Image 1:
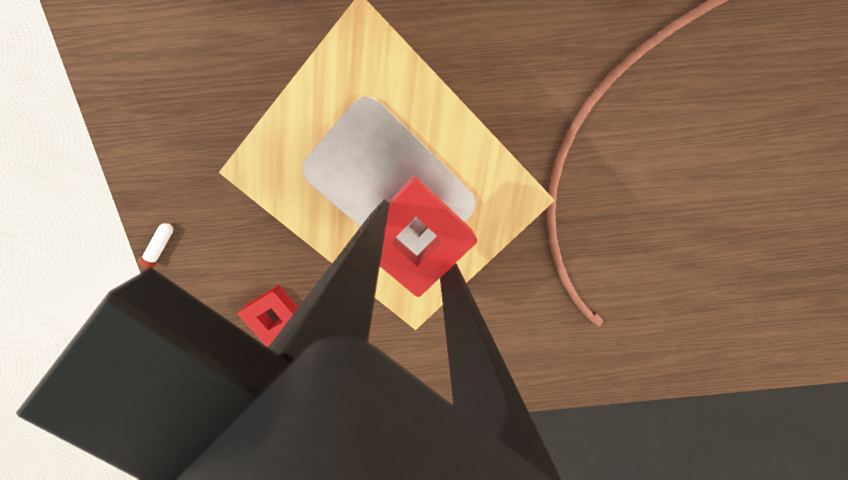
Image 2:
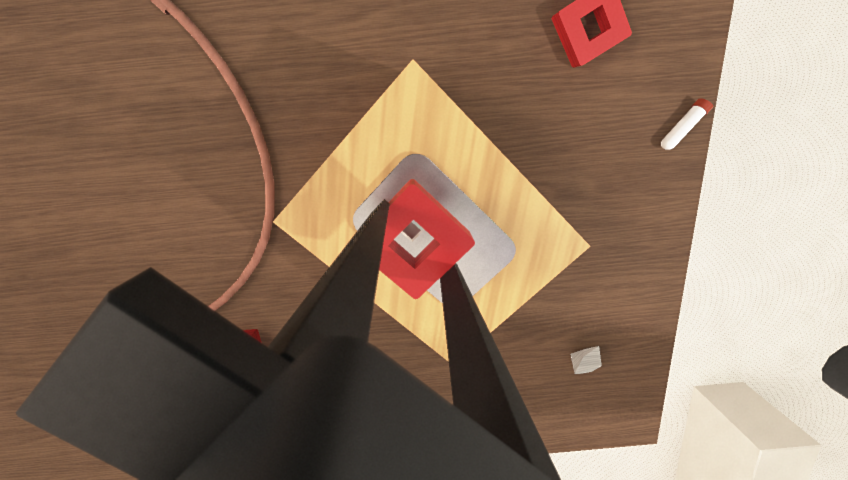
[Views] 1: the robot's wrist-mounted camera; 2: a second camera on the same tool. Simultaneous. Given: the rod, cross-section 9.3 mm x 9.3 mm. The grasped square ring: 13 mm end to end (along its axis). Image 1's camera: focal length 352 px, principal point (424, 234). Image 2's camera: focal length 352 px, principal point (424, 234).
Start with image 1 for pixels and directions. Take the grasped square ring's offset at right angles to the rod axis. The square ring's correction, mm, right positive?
1.2 mm

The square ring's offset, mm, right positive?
-1.2 mm
